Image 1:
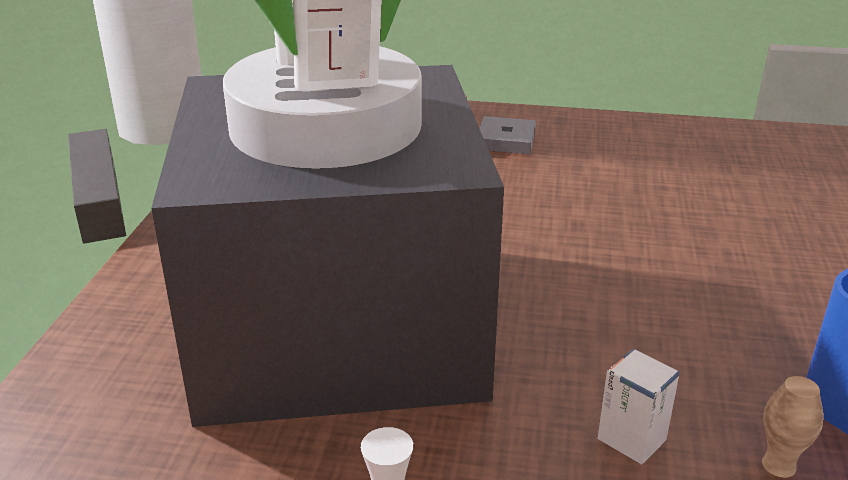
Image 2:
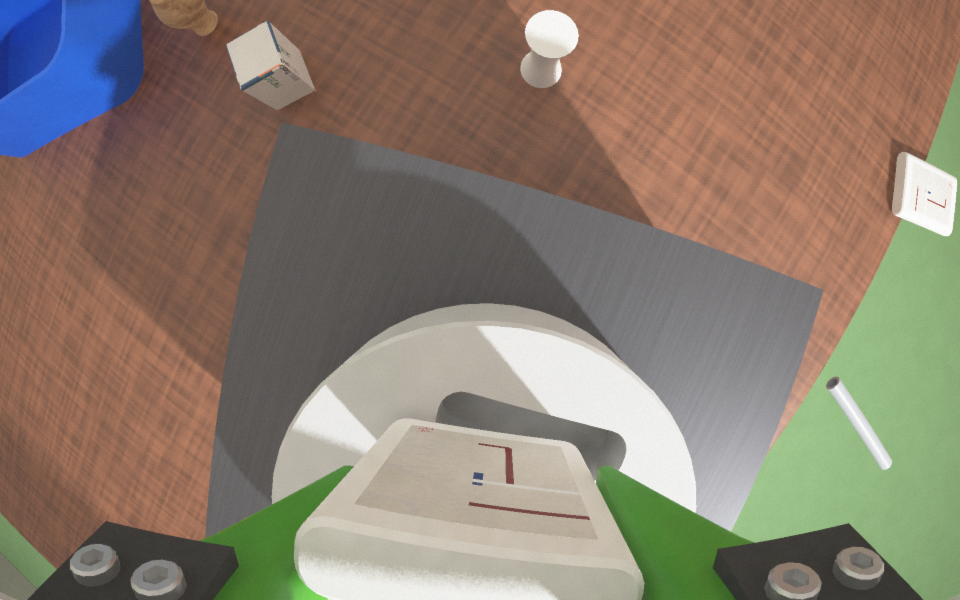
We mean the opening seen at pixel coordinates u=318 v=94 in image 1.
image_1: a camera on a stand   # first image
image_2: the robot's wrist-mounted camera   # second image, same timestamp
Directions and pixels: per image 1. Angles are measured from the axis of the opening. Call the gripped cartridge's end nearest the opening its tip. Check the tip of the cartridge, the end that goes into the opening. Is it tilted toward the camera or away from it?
Away from it

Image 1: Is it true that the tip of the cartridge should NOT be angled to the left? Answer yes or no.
yes

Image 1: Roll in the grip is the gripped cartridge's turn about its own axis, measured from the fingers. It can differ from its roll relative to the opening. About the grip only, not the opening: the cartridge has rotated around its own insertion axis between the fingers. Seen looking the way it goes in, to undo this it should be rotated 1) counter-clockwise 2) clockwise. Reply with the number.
1

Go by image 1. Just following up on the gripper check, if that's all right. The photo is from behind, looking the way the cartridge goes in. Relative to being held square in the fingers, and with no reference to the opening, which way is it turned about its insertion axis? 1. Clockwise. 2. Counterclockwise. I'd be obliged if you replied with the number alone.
1

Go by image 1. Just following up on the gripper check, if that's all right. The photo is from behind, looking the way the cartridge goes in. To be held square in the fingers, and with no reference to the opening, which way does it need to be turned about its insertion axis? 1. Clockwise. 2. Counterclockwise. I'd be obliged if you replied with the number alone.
2

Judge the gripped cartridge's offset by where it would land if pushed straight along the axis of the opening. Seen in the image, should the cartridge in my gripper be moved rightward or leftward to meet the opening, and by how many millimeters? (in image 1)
Leftward, 8.1 mm

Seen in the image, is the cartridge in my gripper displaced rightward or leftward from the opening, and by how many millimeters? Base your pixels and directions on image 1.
Rightward, 8.1 mm

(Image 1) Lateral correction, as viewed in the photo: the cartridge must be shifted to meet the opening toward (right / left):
Left

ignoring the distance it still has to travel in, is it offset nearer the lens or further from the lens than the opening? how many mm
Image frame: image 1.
further from the lens, 5.0 mm

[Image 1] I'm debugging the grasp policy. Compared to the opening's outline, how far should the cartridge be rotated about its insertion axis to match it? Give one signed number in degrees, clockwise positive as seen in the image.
8°

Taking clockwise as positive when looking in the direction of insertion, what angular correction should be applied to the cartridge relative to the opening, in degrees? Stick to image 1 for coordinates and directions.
8°

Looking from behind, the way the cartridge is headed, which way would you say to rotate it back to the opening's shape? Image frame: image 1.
Clockwise.
